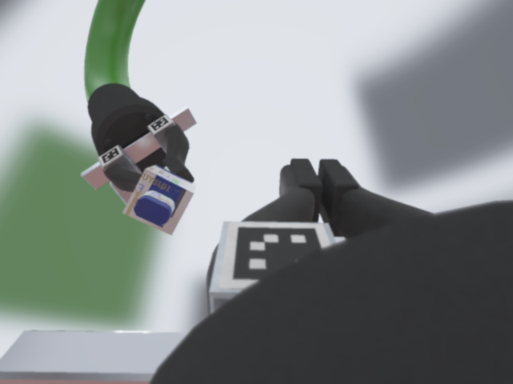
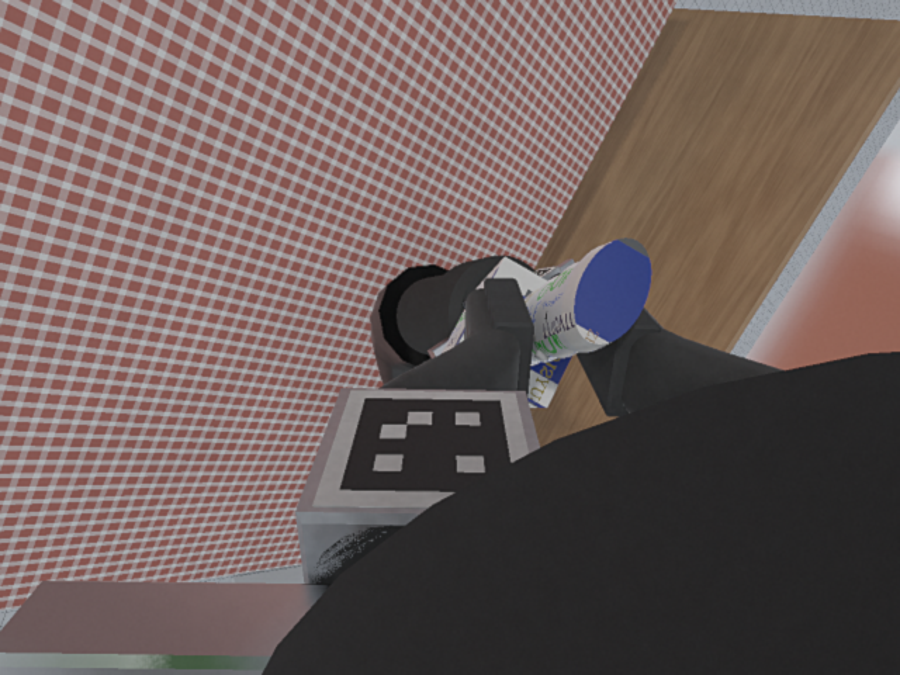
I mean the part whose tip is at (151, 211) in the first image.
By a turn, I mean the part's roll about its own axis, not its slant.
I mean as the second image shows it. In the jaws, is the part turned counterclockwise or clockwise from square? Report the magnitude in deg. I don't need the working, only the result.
Clockwise, 27°
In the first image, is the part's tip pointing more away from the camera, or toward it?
Toward
